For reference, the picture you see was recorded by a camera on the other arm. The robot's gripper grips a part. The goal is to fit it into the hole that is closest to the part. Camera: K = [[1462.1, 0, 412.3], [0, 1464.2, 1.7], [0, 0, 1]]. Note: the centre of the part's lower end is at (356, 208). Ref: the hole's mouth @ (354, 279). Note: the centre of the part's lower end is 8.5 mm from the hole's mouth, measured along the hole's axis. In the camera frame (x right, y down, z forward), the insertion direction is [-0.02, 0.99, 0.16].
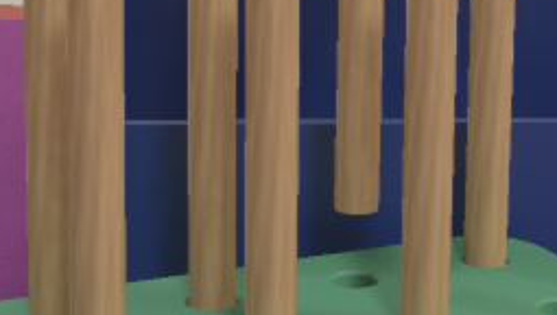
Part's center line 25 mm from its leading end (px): (360, 18)
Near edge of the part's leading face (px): (356, 214)
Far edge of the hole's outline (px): (354, 271)
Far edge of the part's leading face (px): (356, 202)
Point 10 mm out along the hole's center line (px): (356, 204)
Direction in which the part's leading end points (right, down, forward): [-0.03, 0.99, 0.12]
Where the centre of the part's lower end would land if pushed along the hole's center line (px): (355, 271)
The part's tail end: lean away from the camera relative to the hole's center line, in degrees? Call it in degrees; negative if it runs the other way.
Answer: 2
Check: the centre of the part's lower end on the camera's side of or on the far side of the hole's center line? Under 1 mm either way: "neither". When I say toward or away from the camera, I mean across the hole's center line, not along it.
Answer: Far side
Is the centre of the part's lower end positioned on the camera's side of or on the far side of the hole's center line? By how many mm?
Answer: Far side, 3 mm
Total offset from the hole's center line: 3 mm
